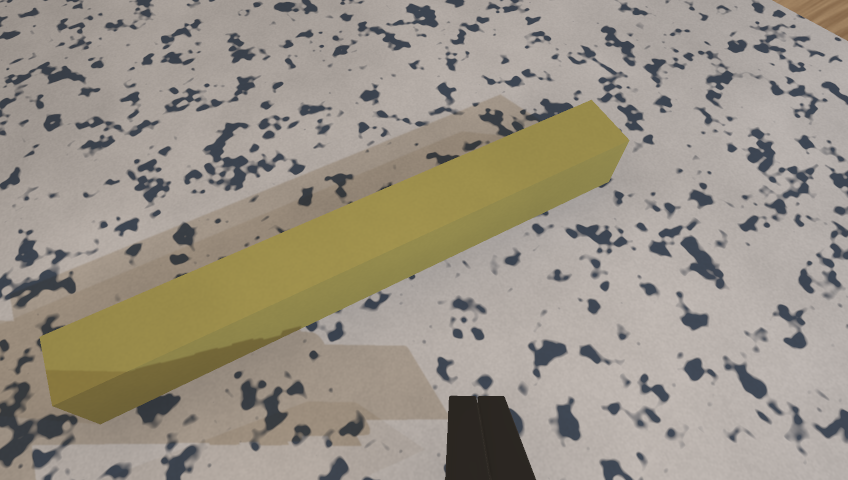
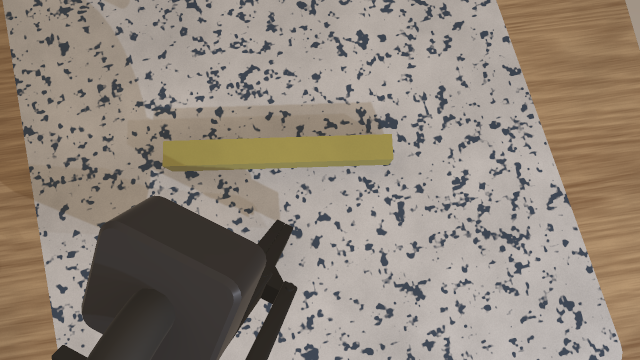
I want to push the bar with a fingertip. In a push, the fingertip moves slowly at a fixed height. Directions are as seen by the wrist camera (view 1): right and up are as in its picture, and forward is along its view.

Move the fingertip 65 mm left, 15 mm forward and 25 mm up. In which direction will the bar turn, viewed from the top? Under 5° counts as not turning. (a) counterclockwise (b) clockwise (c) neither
b
